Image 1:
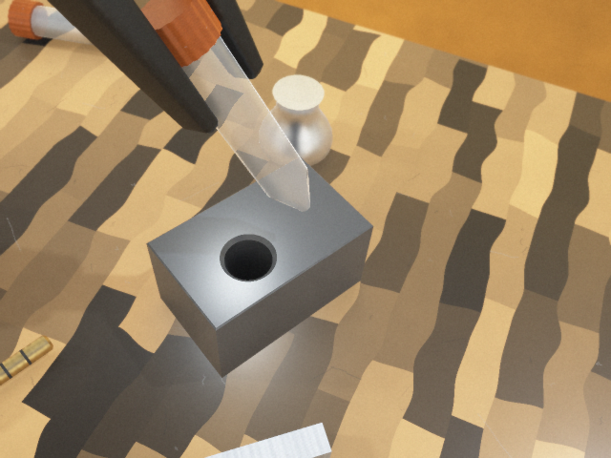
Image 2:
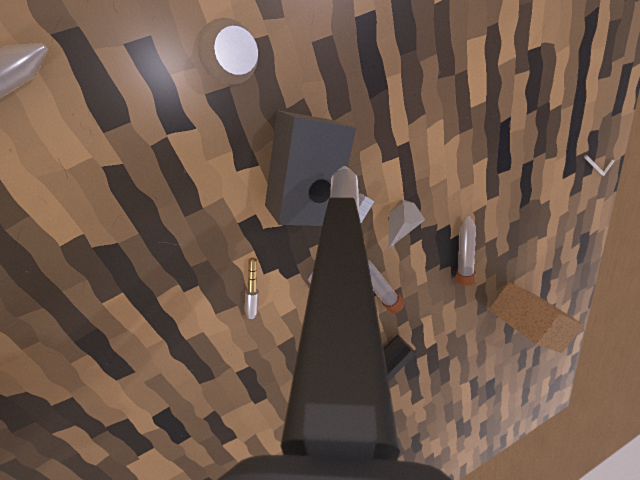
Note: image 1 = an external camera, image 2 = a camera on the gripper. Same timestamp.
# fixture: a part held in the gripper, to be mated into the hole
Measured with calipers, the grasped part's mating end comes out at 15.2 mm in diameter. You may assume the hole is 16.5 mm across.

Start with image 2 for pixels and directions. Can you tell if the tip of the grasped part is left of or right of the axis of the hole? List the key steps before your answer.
Tip at x=344, y=168, hole at x=321, y=192
Gap along the axis ≈ 16.5 mm
Pushed straight in, it lands at x=333, y=162
Its miss has a component of 11.5 px right
Scale that way ≈ 1.42 px/mm
Offset = 11.5 / 1.42 = 8.1 mm
So: right
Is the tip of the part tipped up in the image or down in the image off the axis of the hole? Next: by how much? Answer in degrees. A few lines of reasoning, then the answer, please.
Tip at x=344, y=168
20 mm back along its center line: x=344, y=186
If it were straight, that would be at x=360, y=177
The difference has a component of 8.8 px down in the image
At about 1.74 px/mm, that's 8.8 / 1.74 = 5.1 mm
Its tail end leans asin(5.1 / 20) = 15° that way, so its tip points up in the image
So: up, 15 degrees
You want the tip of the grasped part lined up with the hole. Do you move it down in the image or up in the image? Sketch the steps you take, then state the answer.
Tip at x=344, y=168, hole at x=321, y=192
Gap along the axis ≈ 16.5 mm
Pushed straight in, it lands at x=333, y=162
Its miss has a component of 28.6 px up in the image
Scale that way ≈ 1.5 px/mm
Offset = 28.6 / 1.5 = 19.1 mm
So: down
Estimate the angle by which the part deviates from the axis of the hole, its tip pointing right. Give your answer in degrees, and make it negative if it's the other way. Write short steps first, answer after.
Tip at x=344, y=168
20 mm back along its center line: x=344, y=186
If it were straight, that would be at x=360, y=177
The difference has a component of 13.4 px left
At about 1.62 px/mm, that's 13.4 / 1.62 = 8.3 mm
Its tail end leans asin(8.3 / 20) = 25° that way, so its tip points right
So: 25
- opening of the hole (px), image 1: x=248, y=257
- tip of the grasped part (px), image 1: x=305, y=207
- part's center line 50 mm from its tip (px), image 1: x=226, y=96
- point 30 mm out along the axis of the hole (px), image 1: x=246, y=202
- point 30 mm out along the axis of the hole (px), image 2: x=340, y=207
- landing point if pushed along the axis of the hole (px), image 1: x=302, y=235
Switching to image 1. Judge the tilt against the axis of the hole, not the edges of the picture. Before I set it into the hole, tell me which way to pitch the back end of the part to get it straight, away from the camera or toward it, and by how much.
Toward the camera by 5°
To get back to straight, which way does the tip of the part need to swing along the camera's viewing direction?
Away from the camera
